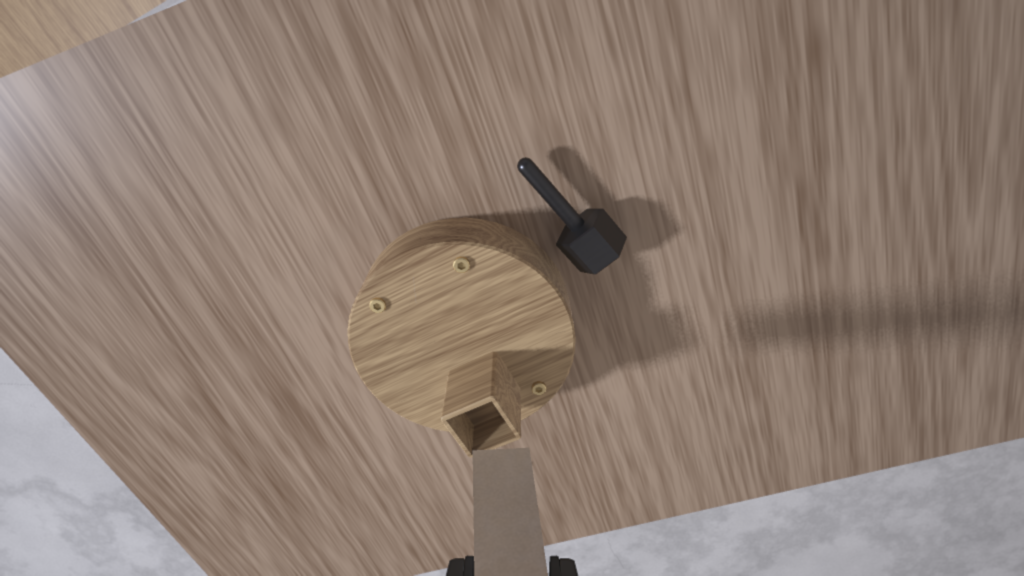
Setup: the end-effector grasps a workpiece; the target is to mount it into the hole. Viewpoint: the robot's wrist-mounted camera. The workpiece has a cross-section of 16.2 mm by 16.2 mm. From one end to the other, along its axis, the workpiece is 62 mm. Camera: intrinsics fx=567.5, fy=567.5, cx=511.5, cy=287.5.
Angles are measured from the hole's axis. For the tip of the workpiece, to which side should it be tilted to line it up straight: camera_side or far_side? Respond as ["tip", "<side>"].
["tip", "camera_side"]
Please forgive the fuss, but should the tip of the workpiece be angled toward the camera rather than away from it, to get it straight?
Yes
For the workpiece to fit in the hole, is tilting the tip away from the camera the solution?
No
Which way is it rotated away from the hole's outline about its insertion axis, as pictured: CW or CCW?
CW
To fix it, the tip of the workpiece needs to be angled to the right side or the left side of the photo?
It needs to be angled to the right side.
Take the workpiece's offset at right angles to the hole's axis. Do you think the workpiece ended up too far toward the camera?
Yes
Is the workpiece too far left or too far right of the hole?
right
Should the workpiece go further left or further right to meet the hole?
left
